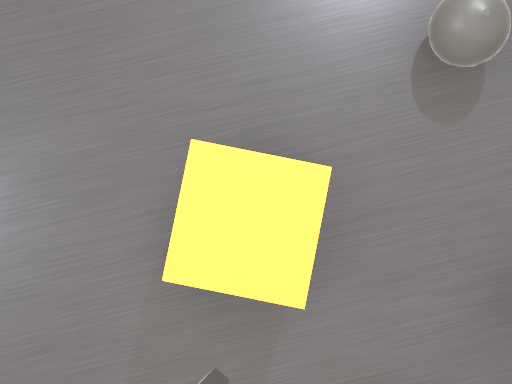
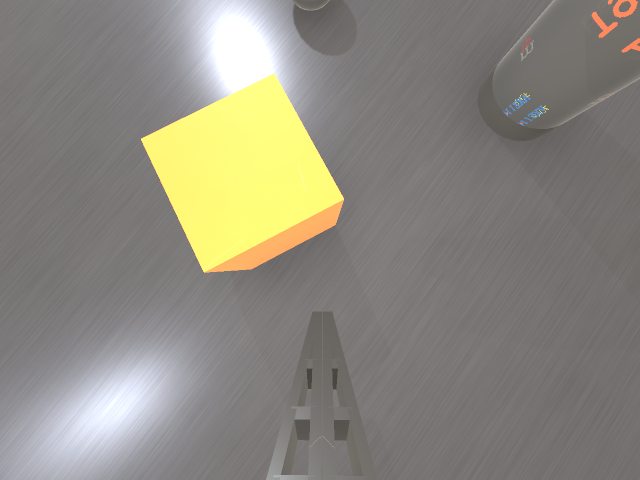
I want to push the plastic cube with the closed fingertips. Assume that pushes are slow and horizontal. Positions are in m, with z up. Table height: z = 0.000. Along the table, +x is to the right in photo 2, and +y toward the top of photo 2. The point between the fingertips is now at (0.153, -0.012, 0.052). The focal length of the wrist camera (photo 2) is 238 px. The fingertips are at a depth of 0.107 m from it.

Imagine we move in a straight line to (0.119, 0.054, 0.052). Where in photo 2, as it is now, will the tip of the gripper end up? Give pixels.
(251, 178)

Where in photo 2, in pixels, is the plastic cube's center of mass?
(260, 191)

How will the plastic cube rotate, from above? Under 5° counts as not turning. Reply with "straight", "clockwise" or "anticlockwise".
straight
